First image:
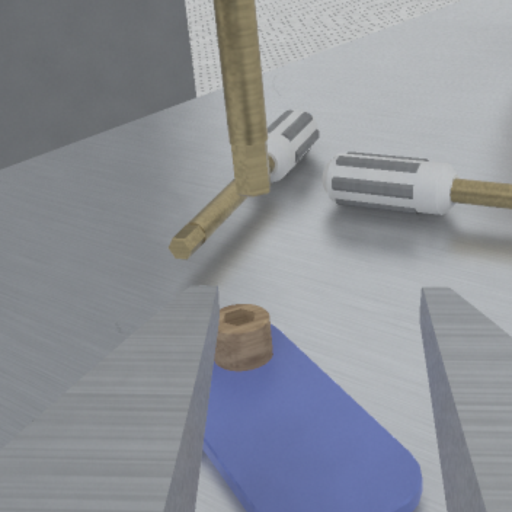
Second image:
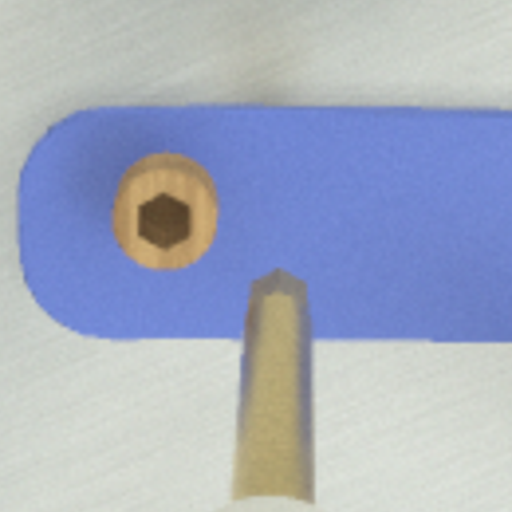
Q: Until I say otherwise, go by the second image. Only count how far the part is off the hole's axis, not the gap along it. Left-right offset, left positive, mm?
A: -14 mm

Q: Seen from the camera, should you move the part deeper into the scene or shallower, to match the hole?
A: Deeper

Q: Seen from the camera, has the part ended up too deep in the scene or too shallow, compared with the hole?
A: Too shallow

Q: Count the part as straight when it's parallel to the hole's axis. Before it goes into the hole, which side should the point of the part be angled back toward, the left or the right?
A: It should be angled back toward the left.

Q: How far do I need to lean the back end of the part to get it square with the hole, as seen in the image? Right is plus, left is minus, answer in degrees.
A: 2°

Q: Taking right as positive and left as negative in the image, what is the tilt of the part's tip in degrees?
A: 2°
